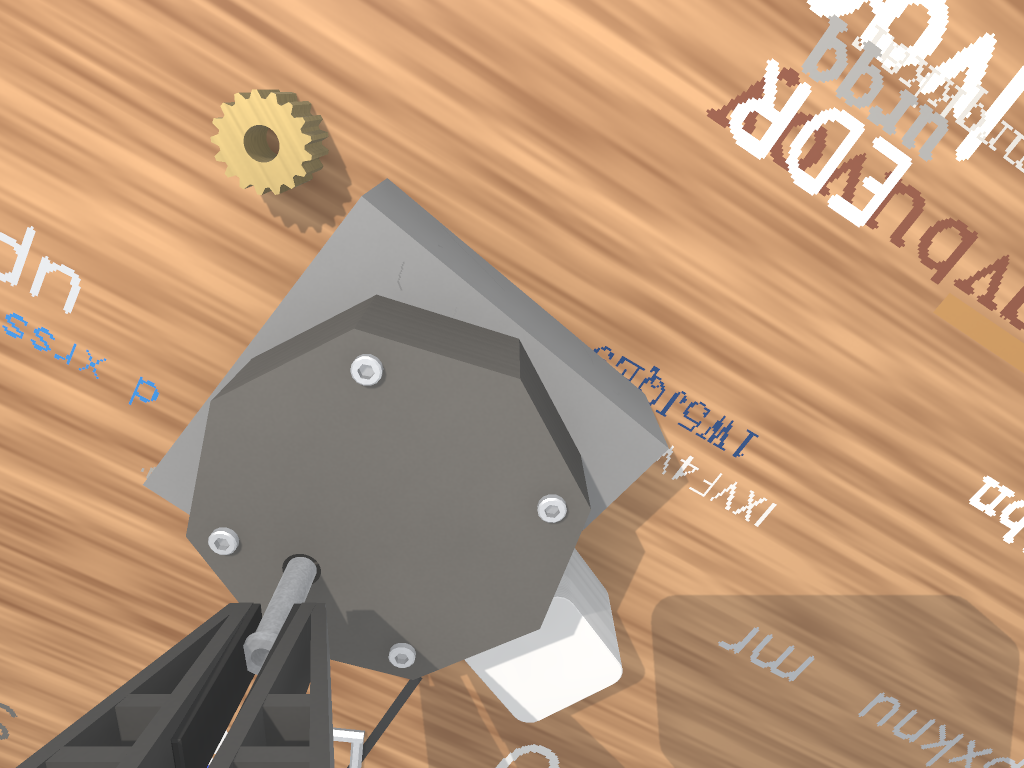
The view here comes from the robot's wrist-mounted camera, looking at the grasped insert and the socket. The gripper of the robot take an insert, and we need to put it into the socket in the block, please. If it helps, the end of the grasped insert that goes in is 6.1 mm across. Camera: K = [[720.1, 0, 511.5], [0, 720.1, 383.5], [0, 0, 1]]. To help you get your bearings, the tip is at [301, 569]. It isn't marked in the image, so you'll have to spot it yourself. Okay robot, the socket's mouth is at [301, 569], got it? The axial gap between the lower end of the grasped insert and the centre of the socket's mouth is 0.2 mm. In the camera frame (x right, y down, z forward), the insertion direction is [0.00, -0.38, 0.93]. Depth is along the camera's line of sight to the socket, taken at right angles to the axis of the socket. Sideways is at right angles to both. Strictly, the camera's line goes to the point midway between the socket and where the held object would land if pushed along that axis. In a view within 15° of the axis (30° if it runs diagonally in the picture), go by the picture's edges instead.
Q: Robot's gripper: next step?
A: It's lined up and straight, so slide it straight in.
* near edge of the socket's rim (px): [308, 555]
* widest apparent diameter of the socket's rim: 39 px
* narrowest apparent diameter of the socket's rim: 31 px
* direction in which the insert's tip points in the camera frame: [0.00, -0.38, 0.93]
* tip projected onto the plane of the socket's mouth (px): [302, 568]
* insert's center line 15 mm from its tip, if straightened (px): [280, 618]
